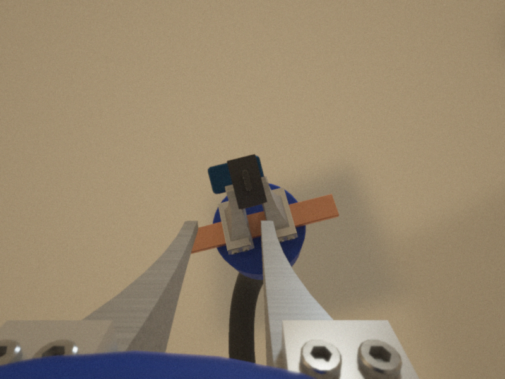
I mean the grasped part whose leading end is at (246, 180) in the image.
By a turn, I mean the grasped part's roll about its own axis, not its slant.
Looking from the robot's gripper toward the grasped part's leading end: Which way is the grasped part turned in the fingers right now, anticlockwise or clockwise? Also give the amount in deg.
0°
